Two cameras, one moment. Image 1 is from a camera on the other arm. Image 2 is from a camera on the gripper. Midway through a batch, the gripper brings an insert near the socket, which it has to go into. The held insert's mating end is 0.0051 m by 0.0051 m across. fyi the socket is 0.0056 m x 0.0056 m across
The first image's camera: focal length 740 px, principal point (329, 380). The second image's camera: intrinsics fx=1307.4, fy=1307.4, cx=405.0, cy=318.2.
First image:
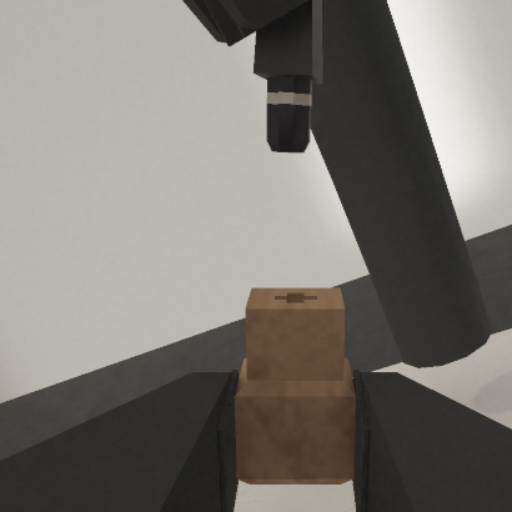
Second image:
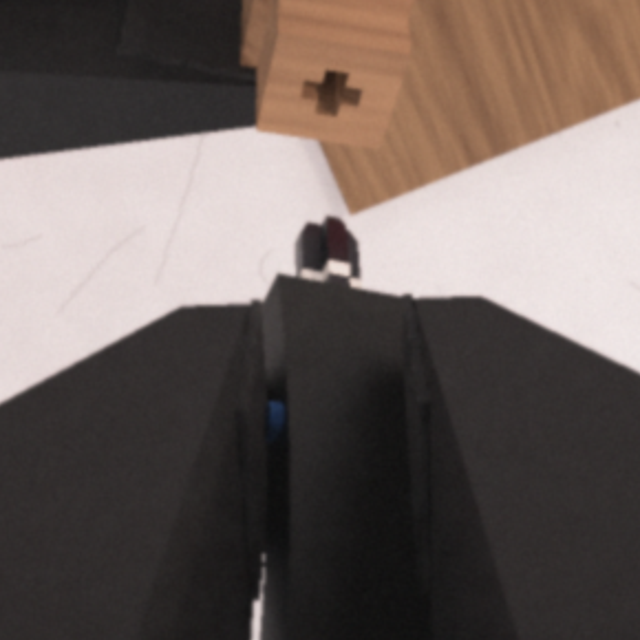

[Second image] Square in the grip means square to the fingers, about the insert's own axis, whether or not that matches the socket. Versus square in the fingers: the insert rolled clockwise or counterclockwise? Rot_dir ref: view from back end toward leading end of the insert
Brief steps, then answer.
Across its leading end, its midline runs from (304, 226) to (346, 234)
Square in the fingers, that would run from (303, 231) to (347, 229)
So it's rolled about 21° clockwise
Answer: Clockwise
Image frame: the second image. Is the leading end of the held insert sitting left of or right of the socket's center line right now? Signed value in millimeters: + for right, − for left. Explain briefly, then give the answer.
Leading end at (325, 230), socket at (331, 93)
Gap along the axis ≈ 18.1 mm
Pushed straight in, it lands at (322, 85)
Its miss has a component of 8.8 px left
Scale that way ≈ 10.77 px/mm
Offset = 8.8 / 10.77 = 0.8 mm
Answer: -0.8
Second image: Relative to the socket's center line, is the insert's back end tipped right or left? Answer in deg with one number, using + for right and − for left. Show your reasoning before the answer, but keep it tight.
Leading end at (325, 230)
30 mm back along its center line: (342, 555)
If it were straight, that would be at (333, 548)
The difference has a component of 9.1 px right
At about 14.25 px/mm, that's 9.1 / 14.25 = 0.6 mm
Its back end leans asin(0.6 / 30) = 1° that way, so its leading end points left
Answer: 1
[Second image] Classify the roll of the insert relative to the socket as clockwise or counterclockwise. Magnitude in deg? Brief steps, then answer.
Across its leading end, its midline runs from (304, 226) to (346, 234)
Matched to the socket, that would run from (304, 227) to (347, 232)
So it's rolled about 8° clockwise
Answer: 8° clockwise
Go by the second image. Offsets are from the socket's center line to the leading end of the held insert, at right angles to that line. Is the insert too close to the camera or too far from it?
Too close
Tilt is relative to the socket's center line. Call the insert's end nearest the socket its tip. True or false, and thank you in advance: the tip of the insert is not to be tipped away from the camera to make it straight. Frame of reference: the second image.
False
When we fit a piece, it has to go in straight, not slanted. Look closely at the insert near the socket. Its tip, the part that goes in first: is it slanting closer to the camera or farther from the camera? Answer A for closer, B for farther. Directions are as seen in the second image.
A
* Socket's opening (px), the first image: (295, 297)
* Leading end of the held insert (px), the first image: (288, 152)
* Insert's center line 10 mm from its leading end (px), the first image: (290, 62)
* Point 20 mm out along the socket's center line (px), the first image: (295, 135)
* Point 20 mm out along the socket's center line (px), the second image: (336, 255)
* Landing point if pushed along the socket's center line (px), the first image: (288, 299)
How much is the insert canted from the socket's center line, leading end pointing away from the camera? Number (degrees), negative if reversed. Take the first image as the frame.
-2
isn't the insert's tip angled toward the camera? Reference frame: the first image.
yes
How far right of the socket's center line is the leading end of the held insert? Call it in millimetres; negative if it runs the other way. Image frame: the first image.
-0.9
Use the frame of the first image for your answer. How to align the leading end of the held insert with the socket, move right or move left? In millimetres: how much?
0.9 mm right
